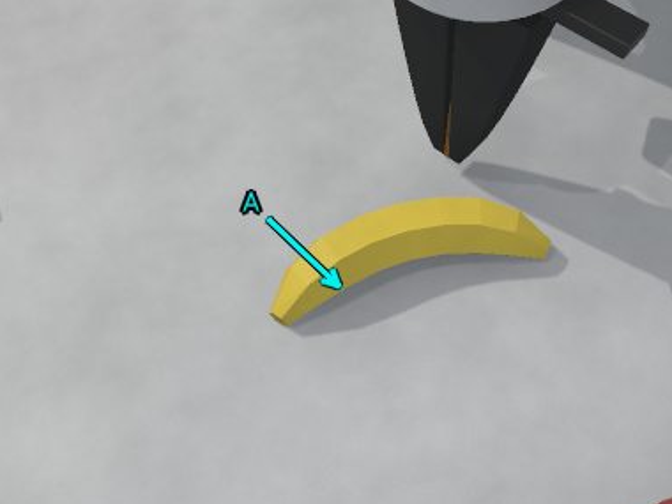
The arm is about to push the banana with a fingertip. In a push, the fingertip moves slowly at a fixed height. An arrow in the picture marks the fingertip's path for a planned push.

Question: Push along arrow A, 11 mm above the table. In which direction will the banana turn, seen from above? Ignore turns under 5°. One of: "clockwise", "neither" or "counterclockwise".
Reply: counterclockwise
